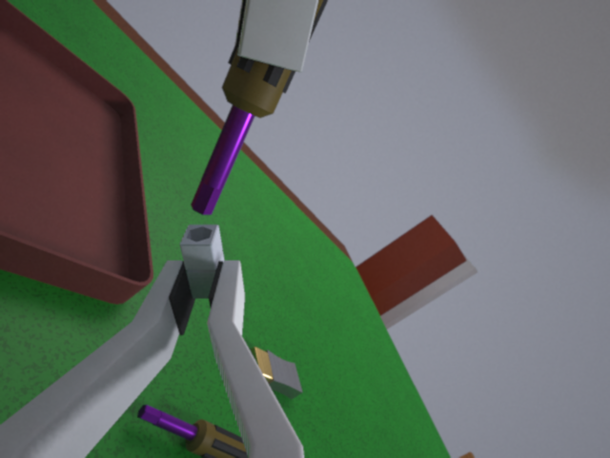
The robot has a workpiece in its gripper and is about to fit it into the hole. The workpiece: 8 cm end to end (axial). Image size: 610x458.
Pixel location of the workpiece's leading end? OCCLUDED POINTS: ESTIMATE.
[200, 210]
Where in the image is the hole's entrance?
[199, 234]
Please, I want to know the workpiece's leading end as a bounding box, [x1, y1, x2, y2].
[191, 206, 209, 215]
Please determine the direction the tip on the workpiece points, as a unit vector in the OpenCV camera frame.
[-0.45, 0.86, 0.25]
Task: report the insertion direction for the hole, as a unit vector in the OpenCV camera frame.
[0.00, 0.82, 0.58]
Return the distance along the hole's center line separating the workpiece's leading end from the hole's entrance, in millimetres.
2.7 mm
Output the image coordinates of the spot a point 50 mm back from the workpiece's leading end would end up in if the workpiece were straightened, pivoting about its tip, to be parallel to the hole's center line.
[168, 45]
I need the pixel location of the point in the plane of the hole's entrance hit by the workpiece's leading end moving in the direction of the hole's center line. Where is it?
[201, 217]
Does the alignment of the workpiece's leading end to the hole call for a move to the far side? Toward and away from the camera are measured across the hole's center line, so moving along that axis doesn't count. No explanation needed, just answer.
no
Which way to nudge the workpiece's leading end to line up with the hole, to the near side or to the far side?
near side
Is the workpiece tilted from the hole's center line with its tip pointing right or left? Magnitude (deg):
left, 31 deg
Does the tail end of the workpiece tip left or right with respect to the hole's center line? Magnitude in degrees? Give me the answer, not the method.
right, 31 deg
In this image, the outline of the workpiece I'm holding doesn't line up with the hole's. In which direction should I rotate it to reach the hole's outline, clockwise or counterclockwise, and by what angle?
Clockwise, 22°.
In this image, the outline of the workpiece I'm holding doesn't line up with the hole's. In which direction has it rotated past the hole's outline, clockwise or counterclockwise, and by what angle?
Counterclockwise, 22°.
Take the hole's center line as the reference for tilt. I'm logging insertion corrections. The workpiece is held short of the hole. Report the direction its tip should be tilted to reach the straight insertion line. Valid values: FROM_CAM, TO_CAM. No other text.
FROM_CAM
